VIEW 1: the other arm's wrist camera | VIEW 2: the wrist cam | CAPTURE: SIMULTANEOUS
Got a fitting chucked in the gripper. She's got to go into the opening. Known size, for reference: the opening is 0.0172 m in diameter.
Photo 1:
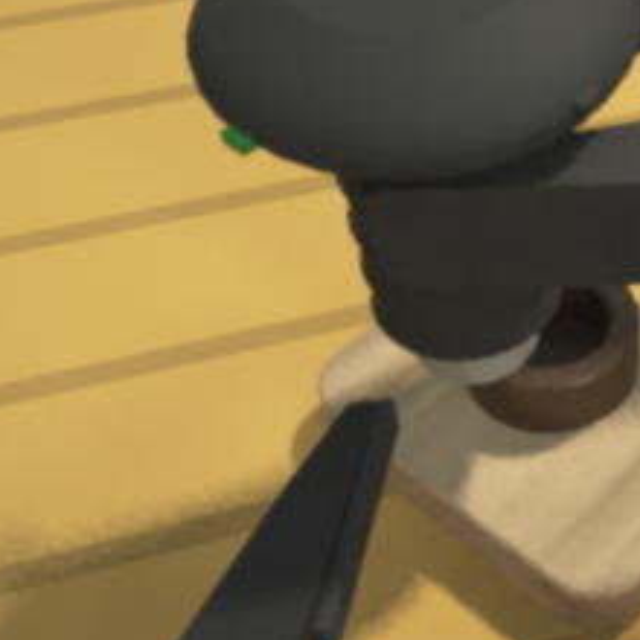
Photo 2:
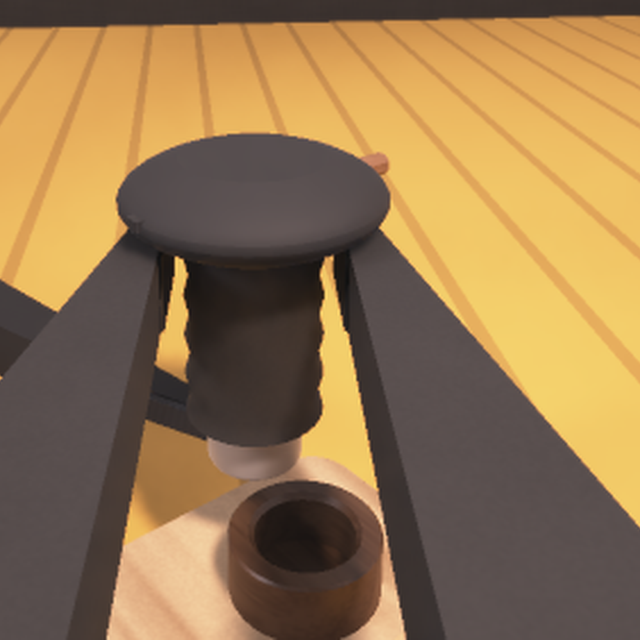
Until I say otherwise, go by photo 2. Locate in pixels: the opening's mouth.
(305, 530)

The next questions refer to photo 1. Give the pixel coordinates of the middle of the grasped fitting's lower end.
(475, 337)

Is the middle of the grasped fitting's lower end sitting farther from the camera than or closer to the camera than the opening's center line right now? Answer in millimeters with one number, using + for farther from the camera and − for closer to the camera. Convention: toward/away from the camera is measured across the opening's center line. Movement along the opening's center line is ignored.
-9

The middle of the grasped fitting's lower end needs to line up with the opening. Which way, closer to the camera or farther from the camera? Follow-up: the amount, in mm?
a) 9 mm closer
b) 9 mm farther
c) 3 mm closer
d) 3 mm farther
b

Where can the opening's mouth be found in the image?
(547, 316)

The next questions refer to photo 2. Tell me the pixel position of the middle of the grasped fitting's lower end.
(254, 451)

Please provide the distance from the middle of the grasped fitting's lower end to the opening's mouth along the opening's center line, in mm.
8

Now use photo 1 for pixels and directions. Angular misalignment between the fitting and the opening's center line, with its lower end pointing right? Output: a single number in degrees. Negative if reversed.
0

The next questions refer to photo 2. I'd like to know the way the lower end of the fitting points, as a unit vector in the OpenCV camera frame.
[0.00, 0.96, 0.26]

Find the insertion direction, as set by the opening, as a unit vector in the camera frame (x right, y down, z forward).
[0.00, 0.96, 0.26]

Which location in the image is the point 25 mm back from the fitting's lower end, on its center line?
(254, 323)

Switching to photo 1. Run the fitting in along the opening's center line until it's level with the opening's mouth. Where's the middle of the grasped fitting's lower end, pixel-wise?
(481, 374)

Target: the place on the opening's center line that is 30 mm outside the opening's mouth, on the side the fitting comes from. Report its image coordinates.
(531, 151)

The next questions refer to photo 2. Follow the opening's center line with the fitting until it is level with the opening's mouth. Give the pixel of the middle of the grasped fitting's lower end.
(255, 488)

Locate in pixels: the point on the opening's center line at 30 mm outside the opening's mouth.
(306, 370)

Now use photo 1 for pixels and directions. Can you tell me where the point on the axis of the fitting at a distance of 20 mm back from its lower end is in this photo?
(455, 226)

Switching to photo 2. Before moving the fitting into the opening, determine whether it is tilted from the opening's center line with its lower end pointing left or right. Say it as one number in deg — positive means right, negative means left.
0

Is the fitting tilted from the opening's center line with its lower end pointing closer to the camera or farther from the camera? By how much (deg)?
0°
